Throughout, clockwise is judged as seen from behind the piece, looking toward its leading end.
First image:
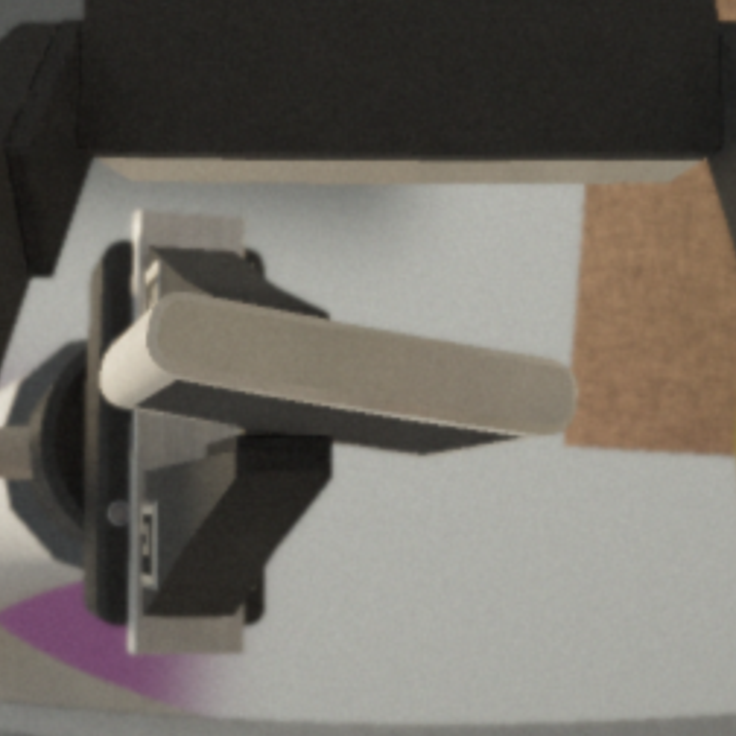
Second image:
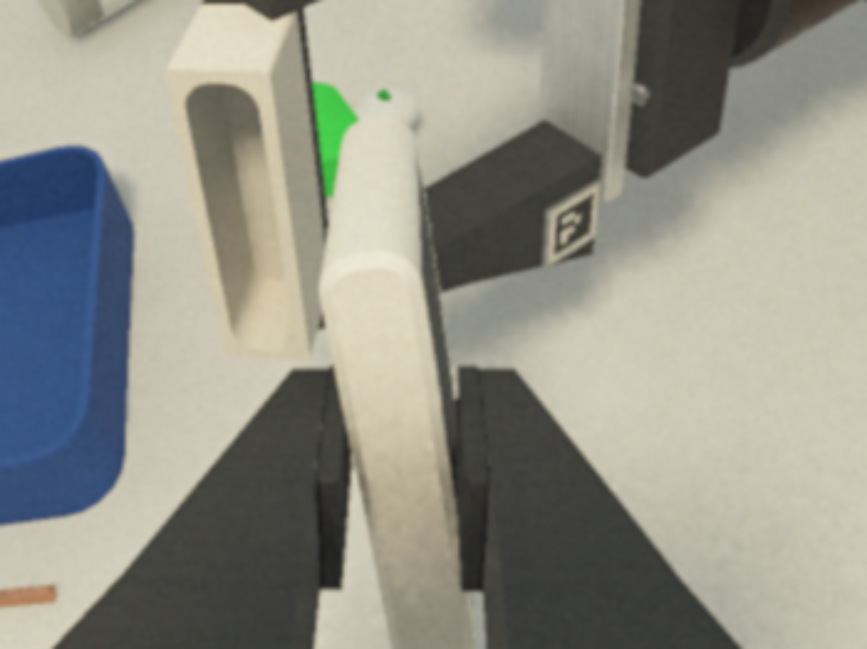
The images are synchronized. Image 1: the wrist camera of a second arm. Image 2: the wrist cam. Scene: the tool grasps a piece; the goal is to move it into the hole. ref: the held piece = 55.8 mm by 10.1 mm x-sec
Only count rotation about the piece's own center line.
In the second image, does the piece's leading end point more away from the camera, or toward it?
Away
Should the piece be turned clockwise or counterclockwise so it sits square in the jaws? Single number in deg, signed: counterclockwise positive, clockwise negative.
-9
